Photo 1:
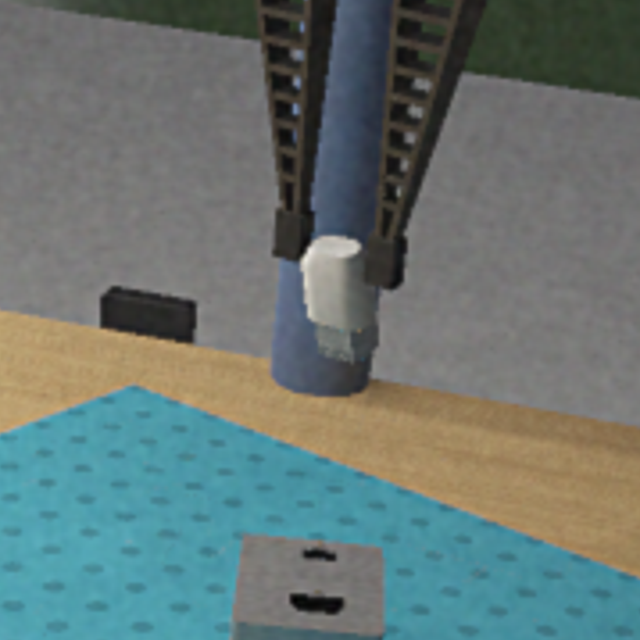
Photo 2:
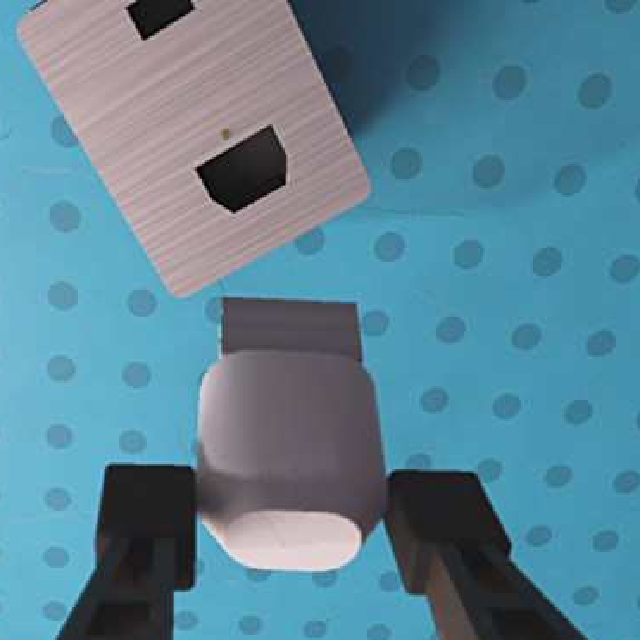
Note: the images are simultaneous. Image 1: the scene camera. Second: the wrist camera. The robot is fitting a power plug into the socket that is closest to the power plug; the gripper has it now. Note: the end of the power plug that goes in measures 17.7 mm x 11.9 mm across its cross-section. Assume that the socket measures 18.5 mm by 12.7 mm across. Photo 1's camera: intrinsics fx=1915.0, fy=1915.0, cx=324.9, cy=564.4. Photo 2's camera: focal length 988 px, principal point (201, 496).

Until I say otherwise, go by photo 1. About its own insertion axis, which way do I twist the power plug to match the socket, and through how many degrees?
Counterclockwise, through 31.0 degrees.
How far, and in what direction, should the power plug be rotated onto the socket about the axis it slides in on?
31.0 degrees counterclockwise
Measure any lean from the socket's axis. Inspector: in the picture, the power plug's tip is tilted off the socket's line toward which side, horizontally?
Right
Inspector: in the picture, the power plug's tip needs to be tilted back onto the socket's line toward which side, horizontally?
Left
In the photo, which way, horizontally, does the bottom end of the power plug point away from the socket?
Right
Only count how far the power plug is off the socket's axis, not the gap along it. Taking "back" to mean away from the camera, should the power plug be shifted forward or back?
back
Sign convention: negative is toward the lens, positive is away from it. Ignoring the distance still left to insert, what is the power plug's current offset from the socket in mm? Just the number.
-1
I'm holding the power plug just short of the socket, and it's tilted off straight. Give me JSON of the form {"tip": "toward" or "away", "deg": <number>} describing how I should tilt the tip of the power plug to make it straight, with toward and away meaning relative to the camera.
{"tip": "toward", "deg": 13.7}
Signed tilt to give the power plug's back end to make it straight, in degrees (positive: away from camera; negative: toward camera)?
+13.7°
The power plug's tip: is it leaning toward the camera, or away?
away
